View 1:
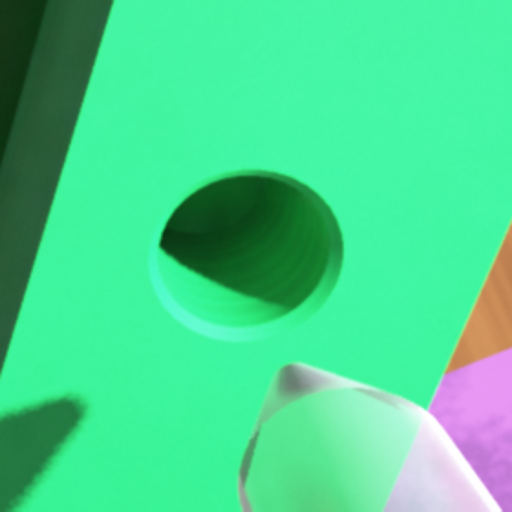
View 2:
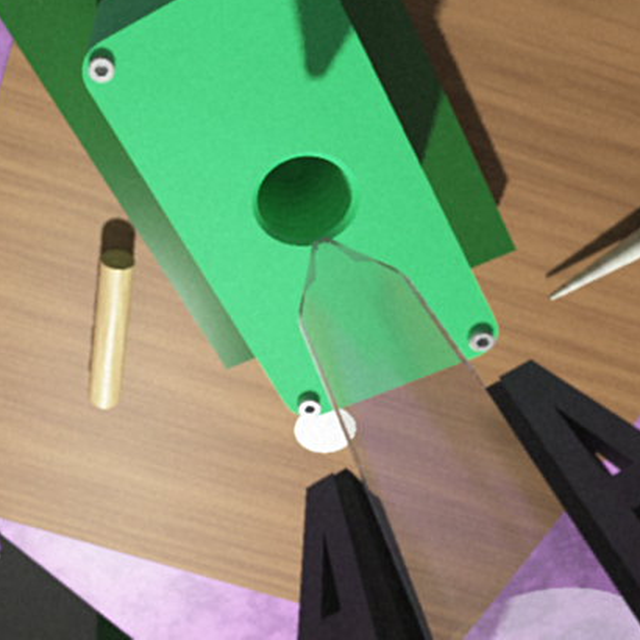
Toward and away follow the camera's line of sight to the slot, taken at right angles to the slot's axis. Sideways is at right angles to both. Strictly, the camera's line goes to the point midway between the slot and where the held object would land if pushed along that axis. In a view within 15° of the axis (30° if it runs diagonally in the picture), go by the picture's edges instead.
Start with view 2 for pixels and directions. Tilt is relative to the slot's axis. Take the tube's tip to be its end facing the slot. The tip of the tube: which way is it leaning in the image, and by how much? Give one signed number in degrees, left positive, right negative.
2°

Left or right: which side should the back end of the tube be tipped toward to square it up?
Left

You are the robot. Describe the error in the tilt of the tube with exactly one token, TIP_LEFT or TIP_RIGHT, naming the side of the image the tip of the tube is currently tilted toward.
TIP_LEFT

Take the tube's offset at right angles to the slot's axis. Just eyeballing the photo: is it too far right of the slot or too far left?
It's too far left.

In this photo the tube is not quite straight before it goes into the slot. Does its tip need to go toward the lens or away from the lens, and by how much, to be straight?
Away from the lens, 2°

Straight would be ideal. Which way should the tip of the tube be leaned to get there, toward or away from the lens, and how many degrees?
Away from the lens, 2°

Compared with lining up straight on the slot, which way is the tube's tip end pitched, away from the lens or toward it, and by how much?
Toward the lens, 2°

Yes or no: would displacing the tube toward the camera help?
No

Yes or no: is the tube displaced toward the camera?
Yes
